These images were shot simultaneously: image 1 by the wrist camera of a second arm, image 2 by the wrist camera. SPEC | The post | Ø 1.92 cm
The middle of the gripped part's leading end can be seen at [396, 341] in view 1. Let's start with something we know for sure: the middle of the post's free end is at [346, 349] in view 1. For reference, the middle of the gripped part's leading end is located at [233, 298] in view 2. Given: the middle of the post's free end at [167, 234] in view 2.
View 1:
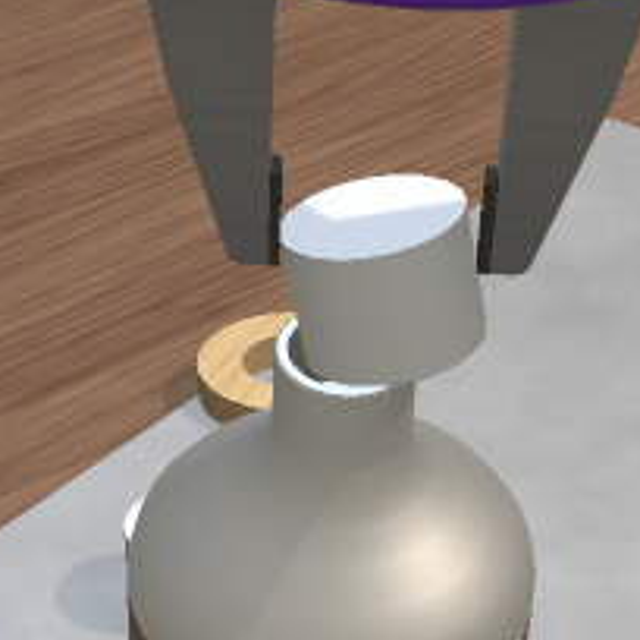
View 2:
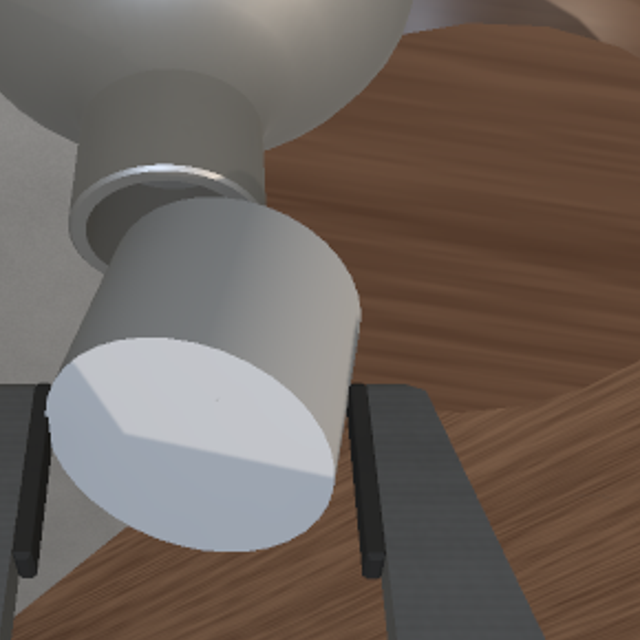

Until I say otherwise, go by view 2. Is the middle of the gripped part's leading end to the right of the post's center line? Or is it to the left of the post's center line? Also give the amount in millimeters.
right, 6.4 mm
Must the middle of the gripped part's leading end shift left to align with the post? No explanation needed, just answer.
yes
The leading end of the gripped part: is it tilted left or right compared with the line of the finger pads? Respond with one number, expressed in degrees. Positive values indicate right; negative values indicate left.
+13.0
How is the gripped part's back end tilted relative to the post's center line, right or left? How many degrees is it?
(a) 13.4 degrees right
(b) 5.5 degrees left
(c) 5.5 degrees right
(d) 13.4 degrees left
d
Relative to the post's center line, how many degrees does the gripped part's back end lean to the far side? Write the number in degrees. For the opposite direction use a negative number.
-12.3
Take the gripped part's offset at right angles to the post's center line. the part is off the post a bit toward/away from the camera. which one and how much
away, 3.5 mm
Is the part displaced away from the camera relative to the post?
Yes
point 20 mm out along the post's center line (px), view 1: [353, 228]
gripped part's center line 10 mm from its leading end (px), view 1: [383, 272]
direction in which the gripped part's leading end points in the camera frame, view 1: [0.14, 0.85, 0.50]
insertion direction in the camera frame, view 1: [-0.10, 0.74, 0.67]
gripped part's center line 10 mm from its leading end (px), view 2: [209, 376]
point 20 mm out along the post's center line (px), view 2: [159, 429]
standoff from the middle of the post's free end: 4.7 mm
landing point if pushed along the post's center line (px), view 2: [233, 257]
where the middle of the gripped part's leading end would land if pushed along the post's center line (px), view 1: [394, 369]
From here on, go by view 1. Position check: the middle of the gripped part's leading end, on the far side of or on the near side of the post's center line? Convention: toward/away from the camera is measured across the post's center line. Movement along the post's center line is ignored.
near side
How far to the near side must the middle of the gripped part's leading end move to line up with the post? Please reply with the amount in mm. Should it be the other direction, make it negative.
-3.3
